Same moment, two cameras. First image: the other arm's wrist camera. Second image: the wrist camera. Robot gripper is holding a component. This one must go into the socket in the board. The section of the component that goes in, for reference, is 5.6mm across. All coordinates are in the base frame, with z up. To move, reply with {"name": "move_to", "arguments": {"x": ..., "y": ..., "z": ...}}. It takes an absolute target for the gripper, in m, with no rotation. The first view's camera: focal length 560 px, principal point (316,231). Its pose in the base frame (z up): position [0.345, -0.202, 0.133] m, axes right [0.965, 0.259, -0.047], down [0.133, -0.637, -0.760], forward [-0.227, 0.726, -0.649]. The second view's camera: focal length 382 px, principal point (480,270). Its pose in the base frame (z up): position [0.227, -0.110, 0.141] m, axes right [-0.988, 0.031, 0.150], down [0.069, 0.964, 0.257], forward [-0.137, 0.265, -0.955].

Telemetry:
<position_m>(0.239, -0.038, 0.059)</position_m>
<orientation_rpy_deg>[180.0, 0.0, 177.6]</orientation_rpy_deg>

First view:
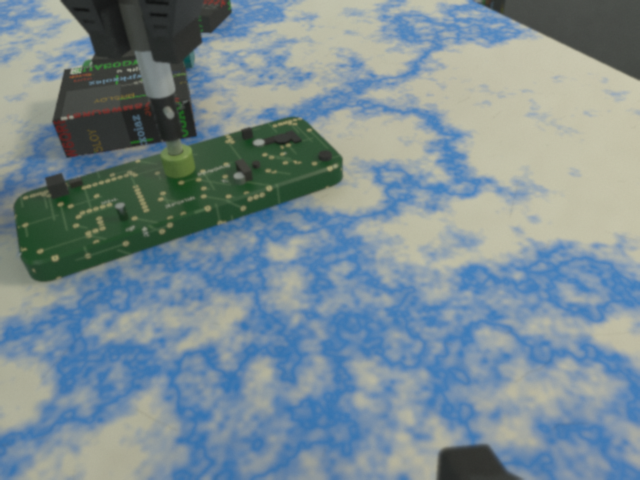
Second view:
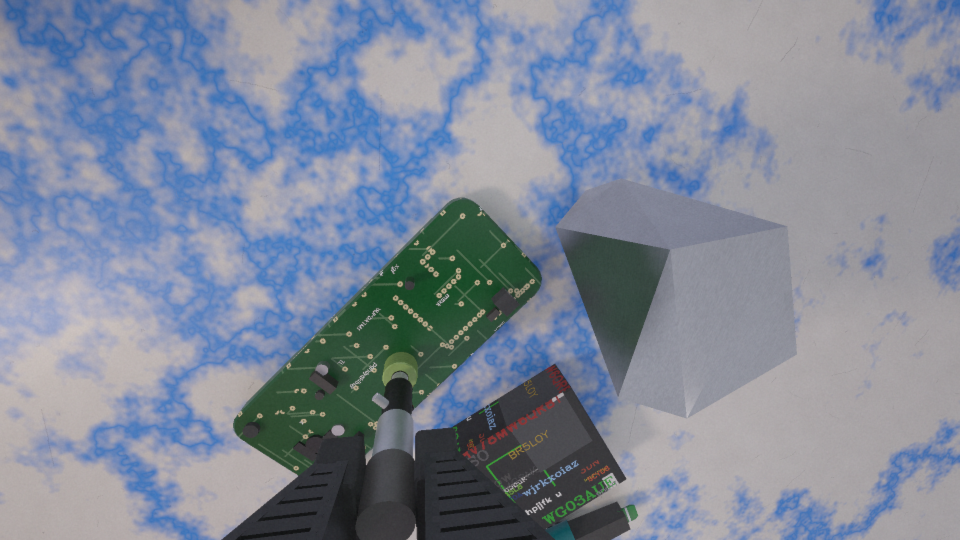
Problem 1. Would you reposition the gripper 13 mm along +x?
{"name": "move_to", "arguments": {"x": 0.252, "y": -0.038, "z": 0.059}}
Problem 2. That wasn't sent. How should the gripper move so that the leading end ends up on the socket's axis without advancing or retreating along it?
{"name": "move_to", "arguments": {"x": 0.239, "y": -0.038, "z": 0.059}}
